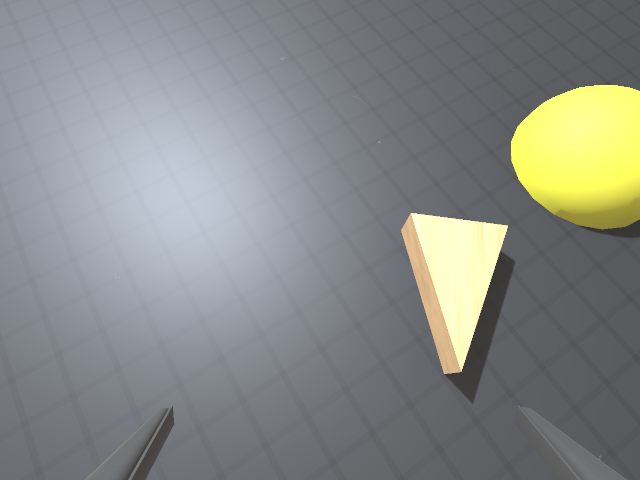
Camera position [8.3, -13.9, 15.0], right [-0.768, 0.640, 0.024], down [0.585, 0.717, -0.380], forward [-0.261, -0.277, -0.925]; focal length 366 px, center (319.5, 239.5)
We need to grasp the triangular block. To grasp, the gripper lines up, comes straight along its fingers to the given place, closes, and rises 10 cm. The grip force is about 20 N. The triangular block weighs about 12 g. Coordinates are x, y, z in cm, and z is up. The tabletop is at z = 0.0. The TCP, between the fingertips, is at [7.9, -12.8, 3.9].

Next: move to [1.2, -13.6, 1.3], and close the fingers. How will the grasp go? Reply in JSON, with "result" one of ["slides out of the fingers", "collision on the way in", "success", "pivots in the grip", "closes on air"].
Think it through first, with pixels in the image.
Open fingertips: [335, 272] and [570, 274]
Their height above the table: 1.3 cm
Way in: clear.
The fingers overlap it by 0.8 cm from their tips.
Width at the pads: 2.6 cm
Once gripped, the pads press on it about 20° from head-on.
Weight: about 12 g
Center of mass: [451, 271]
The pads can hold that.
Answer: {"result": "success"}

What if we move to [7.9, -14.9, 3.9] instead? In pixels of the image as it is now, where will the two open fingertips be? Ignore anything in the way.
[134, 352] and [458, 352]
